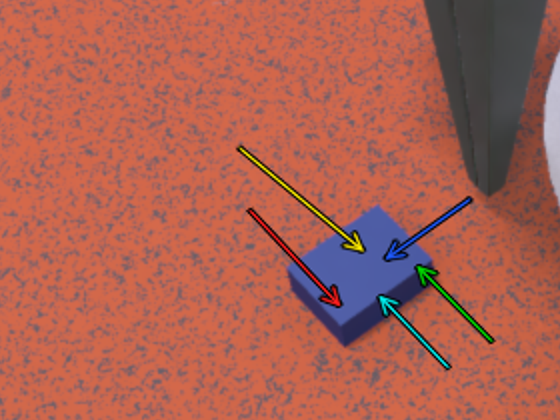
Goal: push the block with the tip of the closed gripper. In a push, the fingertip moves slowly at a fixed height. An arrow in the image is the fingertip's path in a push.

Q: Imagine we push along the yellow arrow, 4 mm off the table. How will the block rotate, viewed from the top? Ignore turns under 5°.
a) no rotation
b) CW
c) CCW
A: b
